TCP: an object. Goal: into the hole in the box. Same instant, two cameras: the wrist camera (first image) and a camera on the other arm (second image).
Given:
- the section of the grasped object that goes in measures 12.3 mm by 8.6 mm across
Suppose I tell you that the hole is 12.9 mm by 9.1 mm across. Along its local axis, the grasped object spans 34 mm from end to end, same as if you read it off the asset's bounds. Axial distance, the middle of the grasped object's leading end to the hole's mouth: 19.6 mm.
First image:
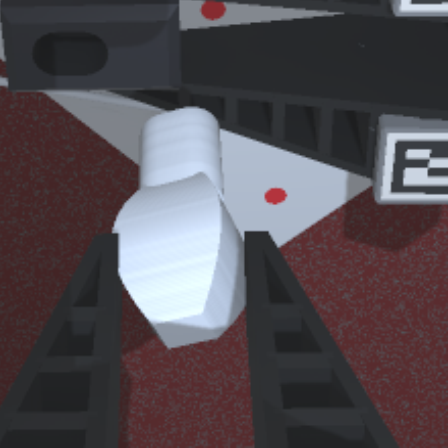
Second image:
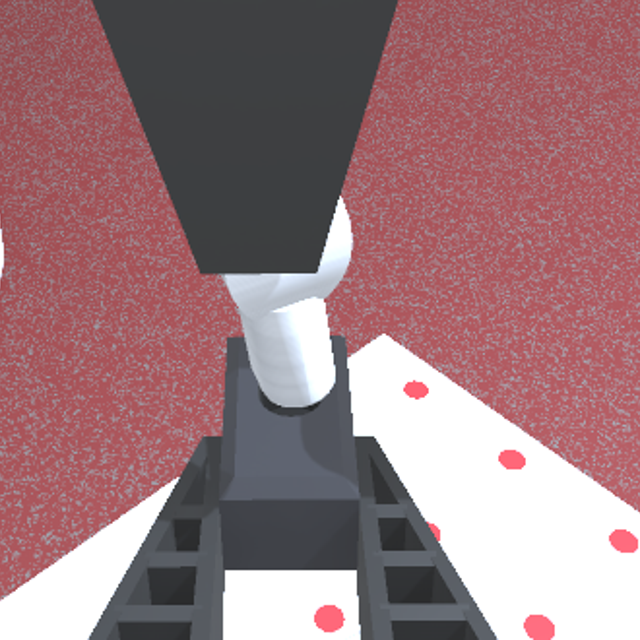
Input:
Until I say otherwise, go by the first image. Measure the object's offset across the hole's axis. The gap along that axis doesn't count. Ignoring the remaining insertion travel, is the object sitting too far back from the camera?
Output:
No.
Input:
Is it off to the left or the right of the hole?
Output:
right
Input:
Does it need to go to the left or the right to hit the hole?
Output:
left
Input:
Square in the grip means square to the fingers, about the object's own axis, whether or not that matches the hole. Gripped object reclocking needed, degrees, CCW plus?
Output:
-19°
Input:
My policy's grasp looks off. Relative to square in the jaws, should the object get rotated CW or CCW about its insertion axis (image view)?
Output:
CW
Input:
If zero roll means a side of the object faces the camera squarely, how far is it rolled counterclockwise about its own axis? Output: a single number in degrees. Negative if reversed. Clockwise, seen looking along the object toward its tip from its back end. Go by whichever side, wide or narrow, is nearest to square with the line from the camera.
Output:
19
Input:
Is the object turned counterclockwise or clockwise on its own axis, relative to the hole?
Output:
counterclockwise
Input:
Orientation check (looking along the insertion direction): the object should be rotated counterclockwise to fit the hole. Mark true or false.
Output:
False
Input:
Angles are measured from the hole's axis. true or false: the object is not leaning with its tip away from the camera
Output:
true
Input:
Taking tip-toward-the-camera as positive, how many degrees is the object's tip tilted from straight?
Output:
7 degrees
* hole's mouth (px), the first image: (70, 54)
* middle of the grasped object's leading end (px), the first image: (179, 128)
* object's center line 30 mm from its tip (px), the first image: (184, 300)
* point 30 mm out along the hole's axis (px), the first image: (55, 179)
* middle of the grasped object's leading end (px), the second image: (292, 371)
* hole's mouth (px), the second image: (290, 382)
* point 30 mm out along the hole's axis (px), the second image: (288, 206)
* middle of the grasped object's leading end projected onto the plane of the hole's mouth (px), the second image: (294, 486)
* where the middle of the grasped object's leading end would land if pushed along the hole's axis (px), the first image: (177, 51)
